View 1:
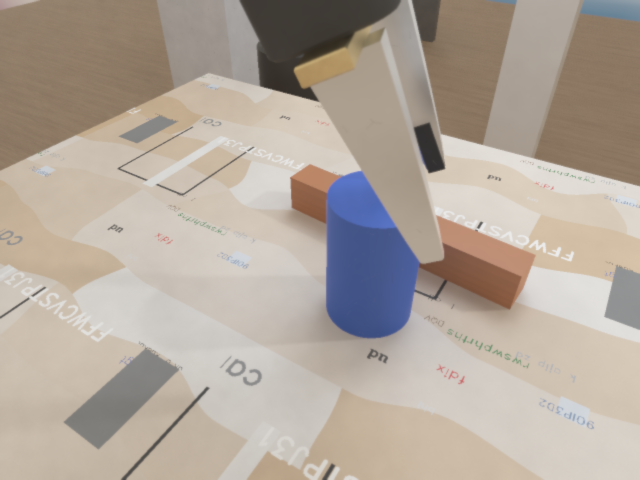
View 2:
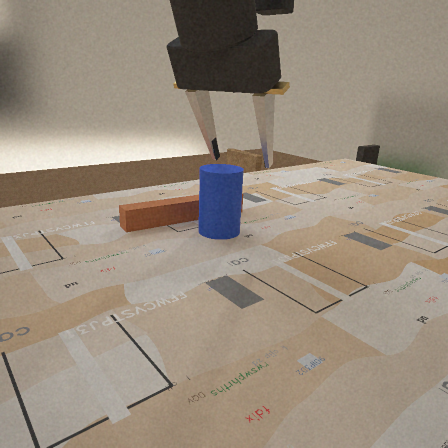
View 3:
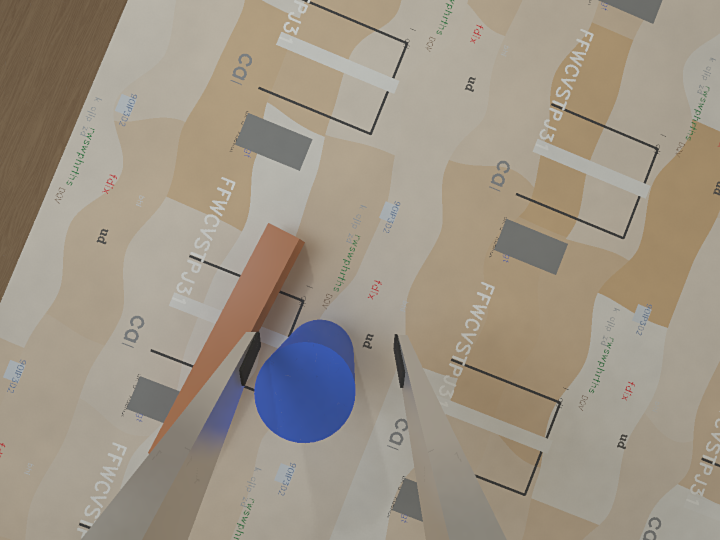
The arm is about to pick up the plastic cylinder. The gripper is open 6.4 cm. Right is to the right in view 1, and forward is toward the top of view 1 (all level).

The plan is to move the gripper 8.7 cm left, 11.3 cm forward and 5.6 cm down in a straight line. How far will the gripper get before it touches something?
About 3.0 cm
